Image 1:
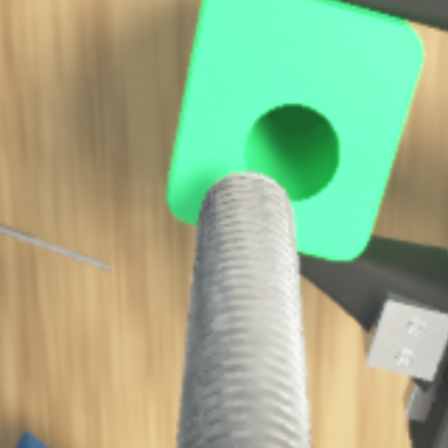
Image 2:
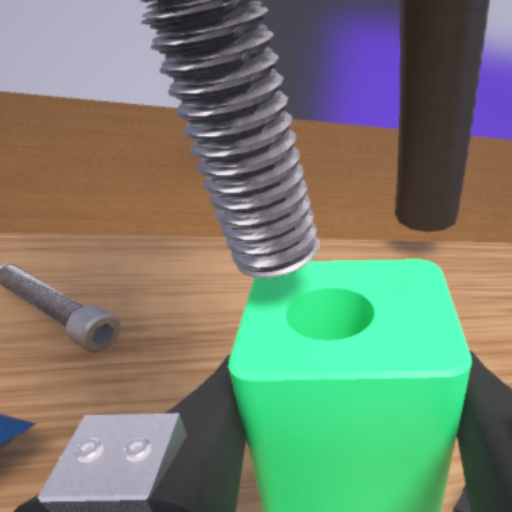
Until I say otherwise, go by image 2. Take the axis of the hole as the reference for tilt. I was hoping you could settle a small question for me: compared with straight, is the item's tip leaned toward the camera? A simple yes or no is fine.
No
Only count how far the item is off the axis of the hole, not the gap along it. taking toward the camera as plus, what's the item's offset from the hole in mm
-8 mm
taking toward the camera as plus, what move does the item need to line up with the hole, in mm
+8 mm
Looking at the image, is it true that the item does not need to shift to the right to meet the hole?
No
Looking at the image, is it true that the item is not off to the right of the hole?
Yes
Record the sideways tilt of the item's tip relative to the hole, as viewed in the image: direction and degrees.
Right, 8°
